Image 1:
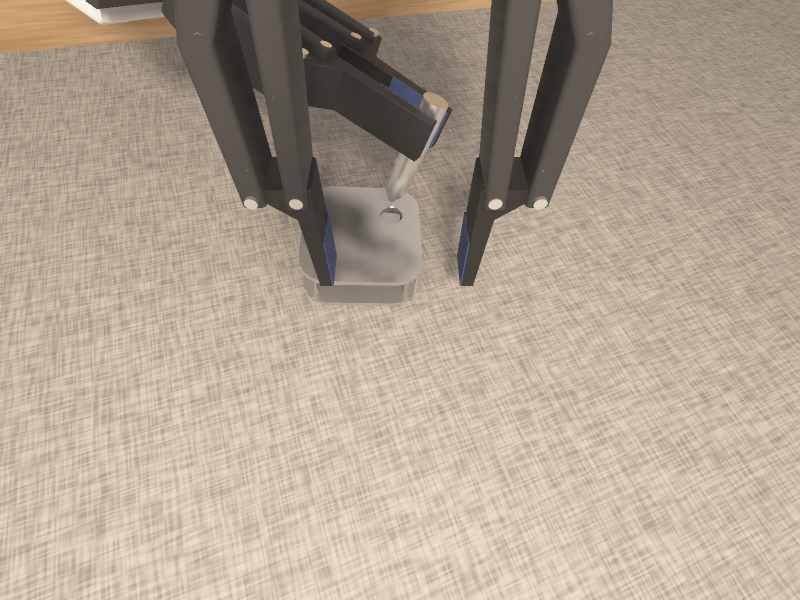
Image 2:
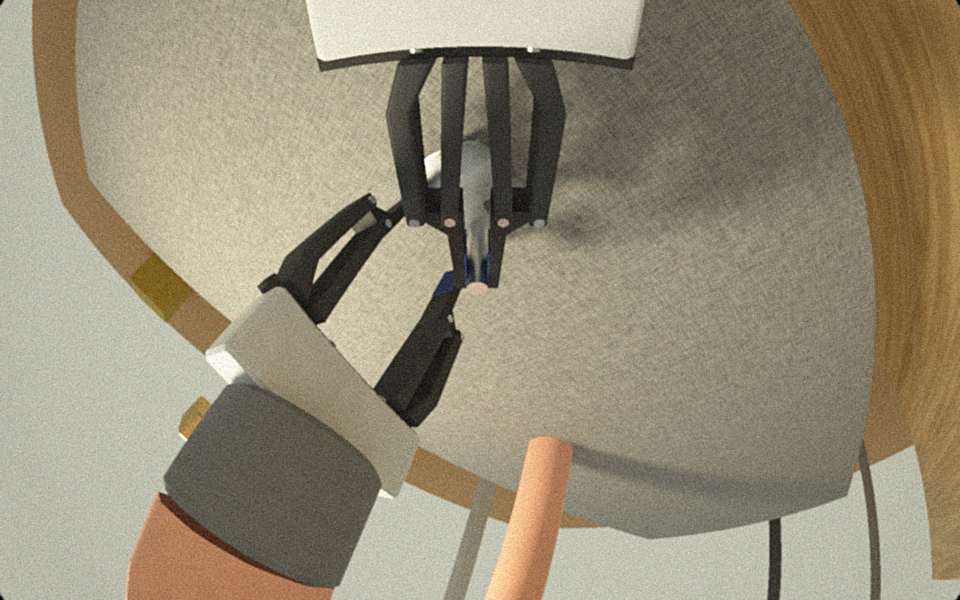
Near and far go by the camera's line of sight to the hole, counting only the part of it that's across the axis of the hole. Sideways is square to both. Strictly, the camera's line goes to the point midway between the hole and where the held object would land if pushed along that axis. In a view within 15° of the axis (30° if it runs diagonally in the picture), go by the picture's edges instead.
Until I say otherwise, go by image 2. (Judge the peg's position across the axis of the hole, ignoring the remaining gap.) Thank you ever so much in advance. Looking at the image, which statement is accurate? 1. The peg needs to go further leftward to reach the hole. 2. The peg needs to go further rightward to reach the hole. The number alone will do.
2

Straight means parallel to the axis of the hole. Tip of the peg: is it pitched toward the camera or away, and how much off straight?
Toward, 5°

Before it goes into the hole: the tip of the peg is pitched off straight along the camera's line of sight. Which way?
Toward the lens

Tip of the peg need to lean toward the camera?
No

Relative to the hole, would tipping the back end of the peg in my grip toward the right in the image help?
No

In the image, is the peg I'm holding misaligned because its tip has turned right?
No

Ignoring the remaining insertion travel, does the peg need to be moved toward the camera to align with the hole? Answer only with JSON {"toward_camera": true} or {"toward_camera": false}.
{"toward_camera": true}

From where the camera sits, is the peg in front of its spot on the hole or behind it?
behind
